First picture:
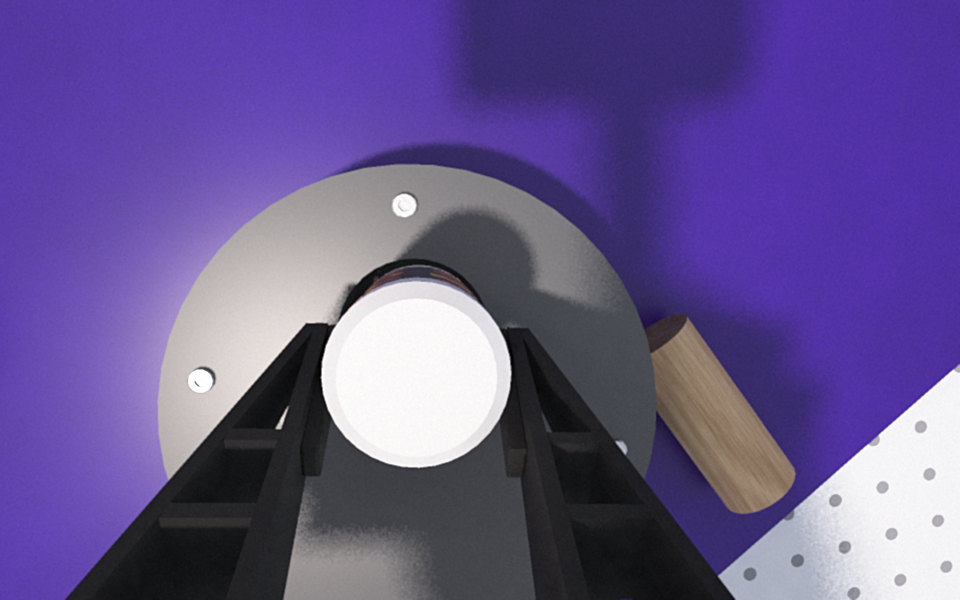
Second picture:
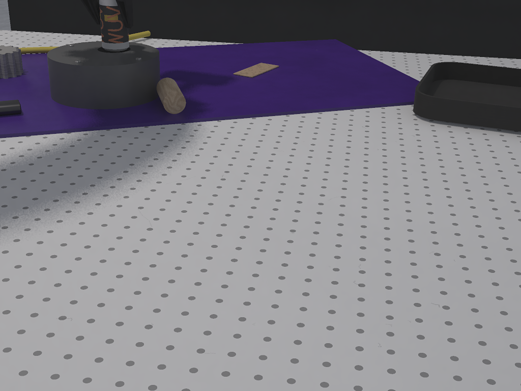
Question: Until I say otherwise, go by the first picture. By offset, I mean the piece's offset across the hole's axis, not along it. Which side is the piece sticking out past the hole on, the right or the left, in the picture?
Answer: right

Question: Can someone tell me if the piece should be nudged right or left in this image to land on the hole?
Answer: It should be nudged left.

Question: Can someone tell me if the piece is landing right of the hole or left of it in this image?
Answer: It's landing right of it.

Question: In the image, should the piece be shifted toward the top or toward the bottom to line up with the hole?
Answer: Toward the bottom
